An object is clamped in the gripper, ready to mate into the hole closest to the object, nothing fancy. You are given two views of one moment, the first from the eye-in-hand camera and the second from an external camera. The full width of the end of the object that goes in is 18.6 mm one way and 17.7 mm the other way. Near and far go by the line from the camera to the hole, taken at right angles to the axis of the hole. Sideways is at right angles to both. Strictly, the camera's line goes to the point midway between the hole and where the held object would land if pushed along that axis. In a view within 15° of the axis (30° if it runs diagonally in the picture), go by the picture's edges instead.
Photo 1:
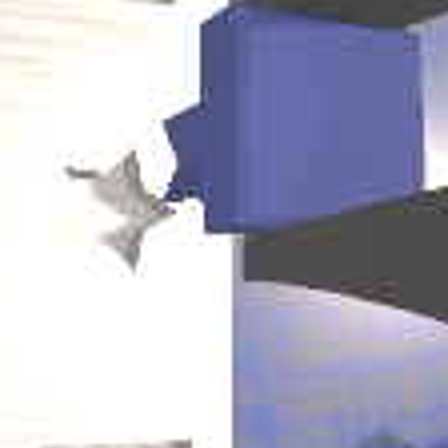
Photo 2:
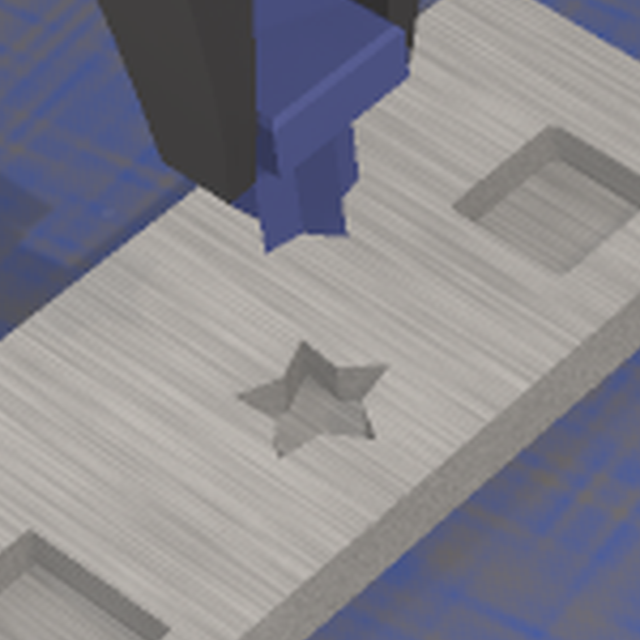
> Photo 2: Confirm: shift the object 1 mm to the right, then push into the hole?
Not yet. That move goes the wrong way. Shift the object 1 mm to the left. Then guide it straight in.

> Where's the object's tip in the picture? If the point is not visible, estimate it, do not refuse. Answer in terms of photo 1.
x=210, y=166

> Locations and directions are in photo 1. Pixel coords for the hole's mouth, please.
x=116, y=208

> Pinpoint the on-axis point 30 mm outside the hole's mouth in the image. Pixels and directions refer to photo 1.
x=184, y=183

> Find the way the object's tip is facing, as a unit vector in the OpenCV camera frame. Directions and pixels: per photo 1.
[-0.42, -0.01, 0.91]

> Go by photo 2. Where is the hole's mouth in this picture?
x=315, y=399

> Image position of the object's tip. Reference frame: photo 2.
x=297, y=210

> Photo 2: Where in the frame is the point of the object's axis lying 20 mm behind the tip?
x=283, y=109

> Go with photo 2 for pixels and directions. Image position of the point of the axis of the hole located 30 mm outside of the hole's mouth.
x=296, y=258

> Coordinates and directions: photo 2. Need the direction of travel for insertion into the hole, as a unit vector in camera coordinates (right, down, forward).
[-0.02, 0.74, 0.67]

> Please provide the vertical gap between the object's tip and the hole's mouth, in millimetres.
39 mm

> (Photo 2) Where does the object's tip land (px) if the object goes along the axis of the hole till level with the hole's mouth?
x=321, y=395

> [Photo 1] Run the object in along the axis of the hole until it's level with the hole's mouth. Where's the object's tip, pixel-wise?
x=116, y=201
